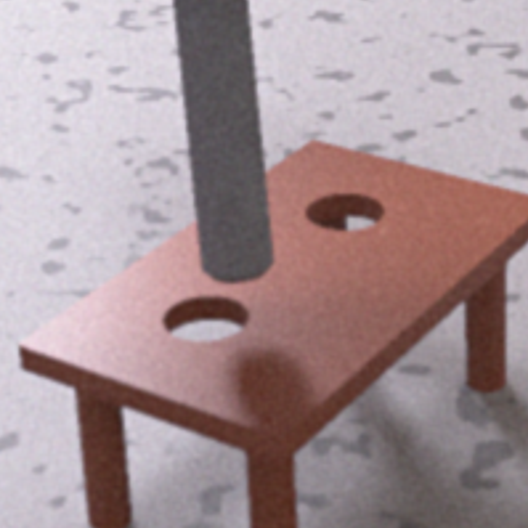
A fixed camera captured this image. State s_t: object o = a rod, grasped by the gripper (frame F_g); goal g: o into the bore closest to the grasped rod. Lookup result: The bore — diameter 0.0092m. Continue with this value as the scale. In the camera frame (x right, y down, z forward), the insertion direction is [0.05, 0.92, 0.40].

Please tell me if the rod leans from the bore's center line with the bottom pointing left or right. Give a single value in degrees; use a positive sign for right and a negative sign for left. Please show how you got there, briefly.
Bottom at (238, 274)
20 mm back along its center line: (219, 88)
If it were straight, that would be at (228, 100)
The difference has a component of 7.5 px left
At about 9.91 px/mm, that's 7.5 / 9.91 = 0.8 mm
Its upper end leans asin(0.8 / 20) = 2° that way, so its bottom points right
Answer: 2

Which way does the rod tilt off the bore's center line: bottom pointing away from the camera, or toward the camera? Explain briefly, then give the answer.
If it were straight, the rod would be seen about 60° from end-on
It's seen about 72° from end-on
Its upper end leans 72 - 60 = 12° away from the camera, so its bottom points toward the camera
Answer: toward
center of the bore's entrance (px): (205, 317)
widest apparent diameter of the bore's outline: 87 px
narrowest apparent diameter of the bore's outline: 45 px
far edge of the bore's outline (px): (204, 295)
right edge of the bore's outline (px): (249, 314)
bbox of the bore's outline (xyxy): [162, 295, 249, 340]
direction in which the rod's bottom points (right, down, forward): [0.10, 0.97, 0.21]
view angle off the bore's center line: 59 deg

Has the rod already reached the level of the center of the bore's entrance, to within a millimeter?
no
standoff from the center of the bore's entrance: 5.2 mm
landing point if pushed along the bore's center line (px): (241, 317)
